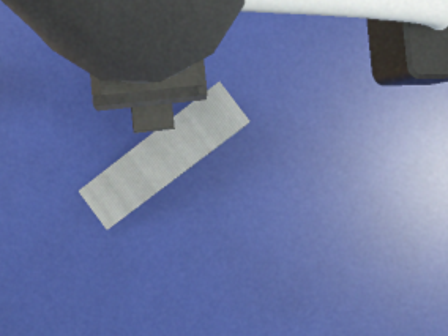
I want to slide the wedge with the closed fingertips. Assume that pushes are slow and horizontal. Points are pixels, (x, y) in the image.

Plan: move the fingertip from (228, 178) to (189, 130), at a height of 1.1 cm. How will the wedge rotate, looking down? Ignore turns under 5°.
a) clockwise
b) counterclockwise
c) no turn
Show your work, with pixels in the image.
In the image, it goes mostly up.
The center of mass is at (182, 142).
The push's line passes right of the center of mass.
Pushing up, right of the center of mass, turns it counterclockwise.
Answer: b
